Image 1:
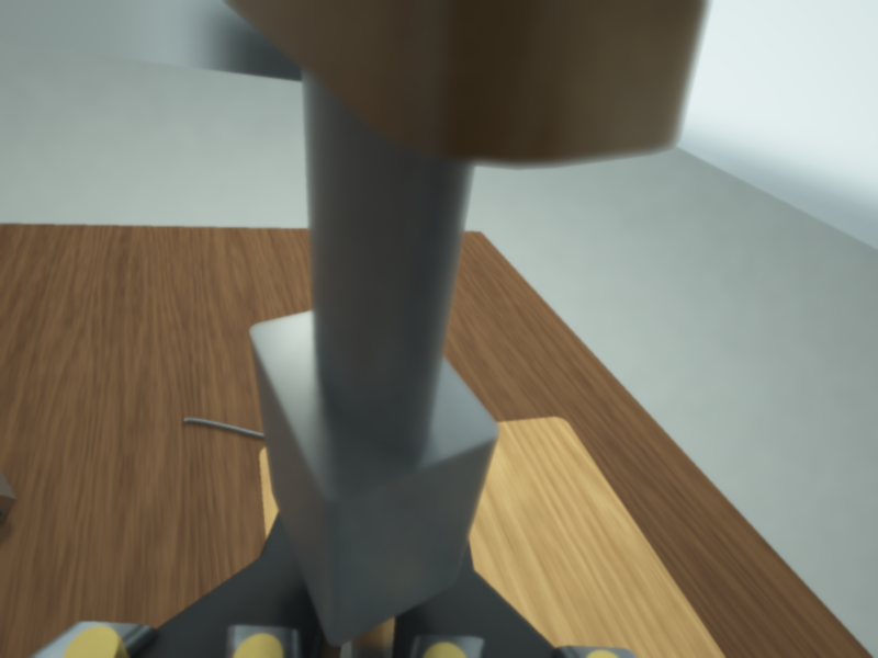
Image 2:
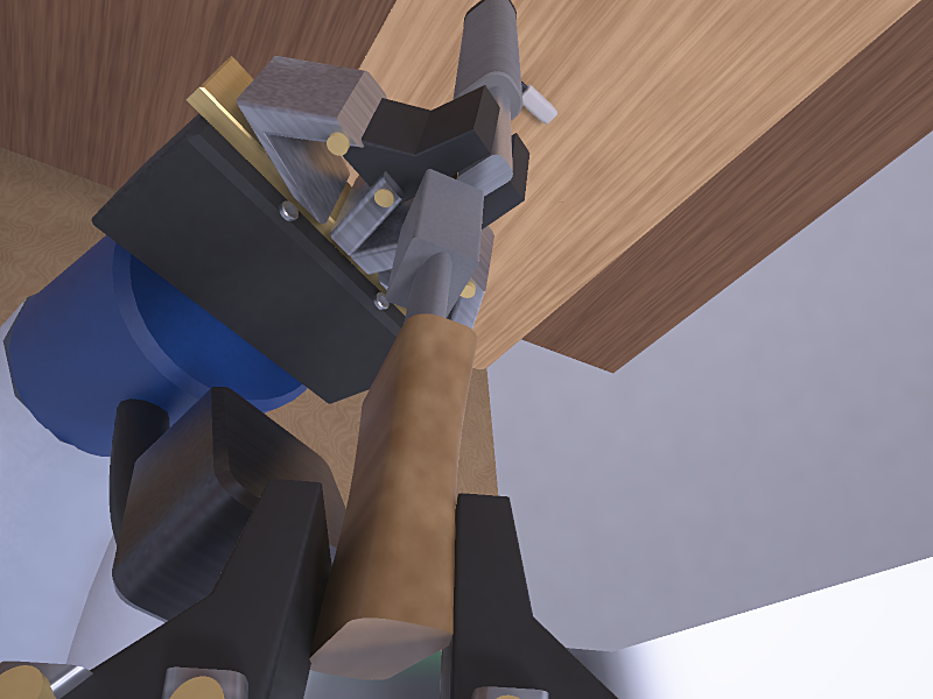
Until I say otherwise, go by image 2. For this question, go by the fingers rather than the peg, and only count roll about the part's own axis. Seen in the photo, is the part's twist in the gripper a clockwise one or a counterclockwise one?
It's a clockwise twist.
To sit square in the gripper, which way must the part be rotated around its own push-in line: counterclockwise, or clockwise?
It must be rotated counterclockwise, by 18 degrees.
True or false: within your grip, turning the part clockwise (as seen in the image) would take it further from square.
True
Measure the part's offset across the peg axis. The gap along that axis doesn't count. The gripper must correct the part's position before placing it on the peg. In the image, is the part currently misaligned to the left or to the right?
To the left
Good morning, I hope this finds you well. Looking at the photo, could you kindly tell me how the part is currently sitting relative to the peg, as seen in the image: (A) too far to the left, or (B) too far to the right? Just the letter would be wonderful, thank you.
A
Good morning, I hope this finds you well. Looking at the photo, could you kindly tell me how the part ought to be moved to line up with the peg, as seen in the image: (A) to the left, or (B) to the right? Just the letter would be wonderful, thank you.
B
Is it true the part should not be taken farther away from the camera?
Yes
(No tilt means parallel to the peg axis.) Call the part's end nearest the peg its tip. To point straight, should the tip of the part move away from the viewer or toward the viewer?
away
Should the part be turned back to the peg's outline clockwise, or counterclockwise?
clockwise
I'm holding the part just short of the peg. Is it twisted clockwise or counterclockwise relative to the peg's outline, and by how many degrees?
Counterclockwise, 31 degrees.
